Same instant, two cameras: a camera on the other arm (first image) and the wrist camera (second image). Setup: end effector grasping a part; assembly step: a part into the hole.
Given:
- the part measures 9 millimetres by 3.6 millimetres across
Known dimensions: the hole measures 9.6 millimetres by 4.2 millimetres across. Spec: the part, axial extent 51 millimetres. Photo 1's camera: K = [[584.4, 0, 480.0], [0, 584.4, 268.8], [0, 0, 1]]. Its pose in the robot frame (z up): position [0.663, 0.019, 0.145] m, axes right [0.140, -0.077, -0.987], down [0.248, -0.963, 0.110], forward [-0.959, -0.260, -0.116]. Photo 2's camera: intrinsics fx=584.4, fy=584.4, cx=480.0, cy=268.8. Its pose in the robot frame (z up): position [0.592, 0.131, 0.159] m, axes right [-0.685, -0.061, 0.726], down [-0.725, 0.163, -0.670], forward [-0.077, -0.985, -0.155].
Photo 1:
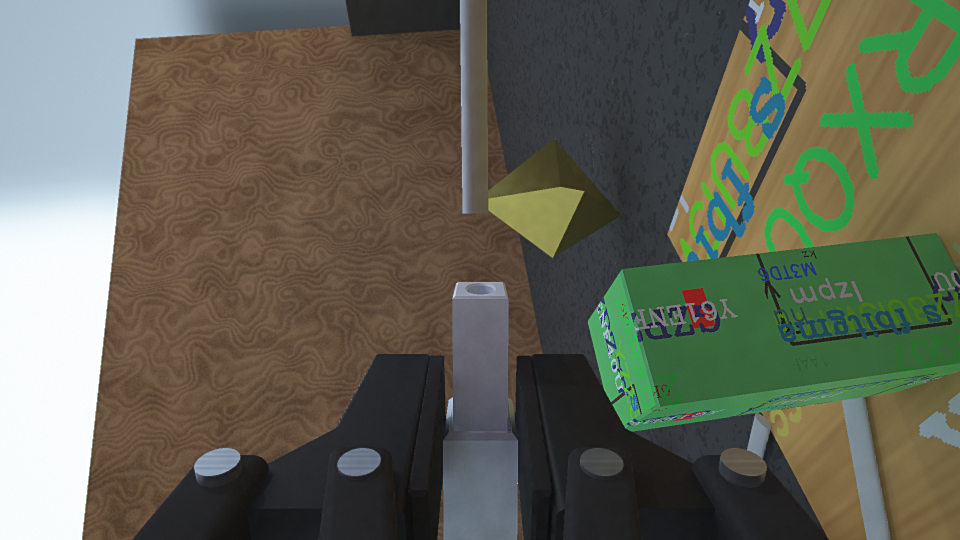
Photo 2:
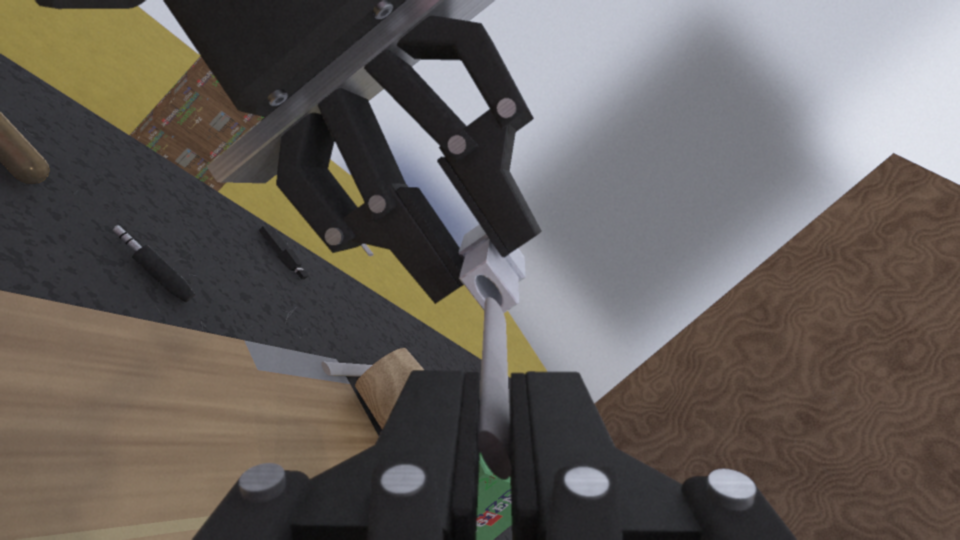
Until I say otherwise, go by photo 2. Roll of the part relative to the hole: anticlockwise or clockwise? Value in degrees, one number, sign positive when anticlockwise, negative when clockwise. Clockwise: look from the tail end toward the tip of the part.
-13.2
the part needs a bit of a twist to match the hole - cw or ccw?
ccw
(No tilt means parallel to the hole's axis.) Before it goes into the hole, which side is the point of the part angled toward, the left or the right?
It's angled toward the left.
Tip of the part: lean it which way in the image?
Right
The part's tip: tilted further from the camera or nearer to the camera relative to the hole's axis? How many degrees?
nearer, 1.1 deg
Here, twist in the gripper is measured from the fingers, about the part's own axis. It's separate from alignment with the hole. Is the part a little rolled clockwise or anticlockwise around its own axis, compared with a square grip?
anticlockwise
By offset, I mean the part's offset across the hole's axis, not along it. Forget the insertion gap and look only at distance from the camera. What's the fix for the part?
Move it toward the camera.
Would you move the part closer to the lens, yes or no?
Yes
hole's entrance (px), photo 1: (480, 288)
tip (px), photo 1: (475, 213)
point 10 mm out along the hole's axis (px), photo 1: (480, 224)
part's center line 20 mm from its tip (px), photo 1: (474, 83)
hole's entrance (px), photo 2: (489, 291)
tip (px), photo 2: (495, 314)
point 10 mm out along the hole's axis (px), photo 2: (487, 306)
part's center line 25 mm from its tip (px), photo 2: (495, 368)
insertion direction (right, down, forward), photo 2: [0.05, -0.30, 0.95]
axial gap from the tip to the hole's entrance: 12 mm
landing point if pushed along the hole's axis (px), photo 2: (496, 296)
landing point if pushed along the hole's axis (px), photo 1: (475, 286)
